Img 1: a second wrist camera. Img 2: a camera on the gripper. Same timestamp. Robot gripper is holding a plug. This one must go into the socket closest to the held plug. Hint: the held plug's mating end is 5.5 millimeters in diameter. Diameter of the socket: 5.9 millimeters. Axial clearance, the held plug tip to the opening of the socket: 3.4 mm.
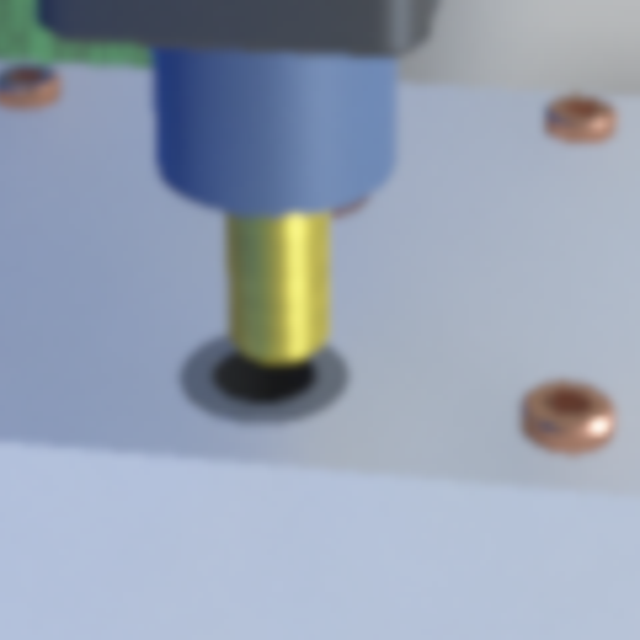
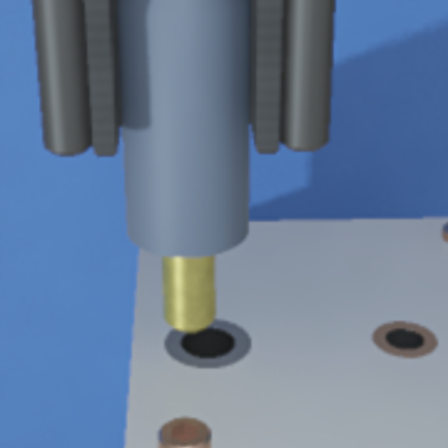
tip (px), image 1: (279, 343)
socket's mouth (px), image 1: (264, 375)
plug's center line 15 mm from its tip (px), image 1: (274, 87)
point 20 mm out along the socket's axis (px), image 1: (259, 41)
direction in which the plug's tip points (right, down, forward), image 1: [0.02, 0.91, 0.41]
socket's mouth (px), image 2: (208, 342)
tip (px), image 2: (189, 322)
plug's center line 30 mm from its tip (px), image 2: (184, 44)
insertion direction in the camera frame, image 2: [0.02, 0.91, 0.42]
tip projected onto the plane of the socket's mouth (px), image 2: (190, 349)
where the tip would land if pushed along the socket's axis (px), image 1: (279, 396)

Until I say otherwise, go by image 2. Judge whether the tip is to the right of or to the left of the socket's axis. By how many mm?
left, 2 mm

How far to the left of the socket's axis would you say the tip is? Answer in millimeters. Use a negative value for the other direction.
2

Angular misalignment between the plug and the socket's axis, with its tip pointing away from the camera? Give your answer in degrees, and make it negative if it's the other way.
0

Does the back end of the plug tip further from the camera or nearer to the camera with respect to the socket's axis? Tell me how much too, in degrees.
0°
